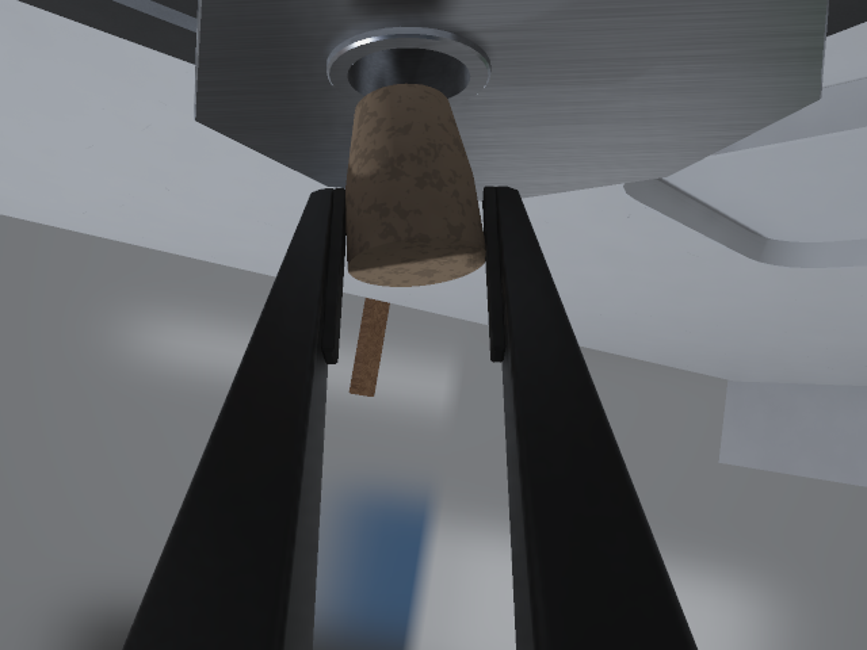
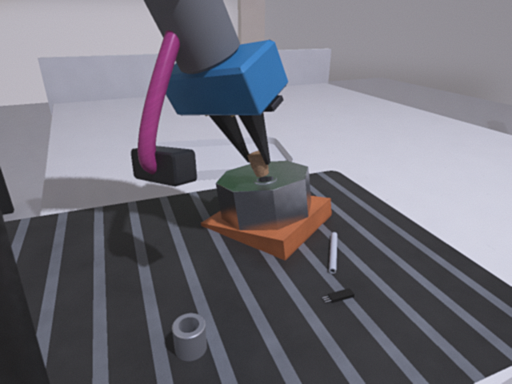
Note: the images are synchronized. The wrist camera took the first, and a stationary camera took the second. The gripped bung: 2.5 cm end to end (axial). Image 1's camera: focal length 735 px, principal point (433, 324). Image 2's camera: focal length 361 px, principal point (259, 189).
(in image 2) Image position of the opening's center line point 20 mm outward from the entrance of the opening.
(263, 162)
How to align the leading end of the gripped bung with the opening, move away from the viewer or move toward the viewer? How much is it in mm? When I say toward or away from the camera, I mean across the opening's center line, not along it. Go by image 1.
Away, 4.7 mm
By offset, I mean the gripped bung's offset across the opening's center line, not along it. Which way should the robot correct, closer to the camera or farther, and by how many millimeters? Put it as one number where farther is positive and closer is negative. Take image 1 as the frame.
+4.7 mm
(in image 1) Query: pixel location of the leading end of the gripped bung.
(402, 111)
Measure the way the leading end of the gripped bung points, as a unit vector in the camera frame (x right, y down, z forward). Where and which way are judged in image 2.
[0.27, 0.88, 0.38]
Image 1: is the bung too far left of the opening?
yes
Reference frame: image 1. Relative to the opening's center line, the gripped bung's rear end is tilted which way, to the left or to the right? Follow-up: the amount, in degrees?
Right, 5°
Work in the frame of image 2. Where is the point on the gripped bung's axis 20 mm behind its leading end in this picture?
(257, 157)
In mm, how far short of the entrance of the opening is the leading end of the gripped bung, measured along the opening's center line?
7.5 mm
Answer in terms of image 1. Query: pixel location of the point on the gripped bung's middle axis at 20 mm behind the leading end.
(414, 233)
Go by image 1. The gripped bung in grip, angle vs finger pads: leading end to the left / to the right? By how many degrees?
Left, 5°
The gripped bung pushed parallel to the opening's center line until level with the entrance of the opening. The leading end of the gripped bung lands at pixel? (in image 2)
(263, 180)
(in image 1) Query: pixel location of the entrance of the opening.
(409, 78)
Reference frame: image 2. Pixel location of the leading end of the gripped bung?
(262, 174)
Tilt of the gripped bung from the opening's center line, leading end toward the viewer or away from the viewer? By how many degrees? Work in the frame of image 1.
Away, 8°
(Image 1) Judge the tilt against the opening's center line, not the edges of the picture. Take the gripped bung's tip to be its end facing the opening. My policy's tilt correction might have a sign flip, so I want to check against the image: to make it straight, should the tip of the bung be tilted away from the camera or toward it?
The tip should be tilted toward the camera.
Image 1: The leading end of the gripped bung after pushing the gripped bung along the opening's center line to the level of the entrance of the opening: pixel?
(402, 64)
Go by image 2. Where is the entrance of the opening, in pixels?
(265, 179)
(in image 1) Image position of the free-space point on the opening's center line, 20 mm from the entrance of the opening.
(409, 200)
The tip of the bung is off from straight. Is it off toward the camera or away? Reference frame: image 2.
away
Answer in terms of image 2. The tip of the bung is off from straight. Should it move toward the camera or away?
toward
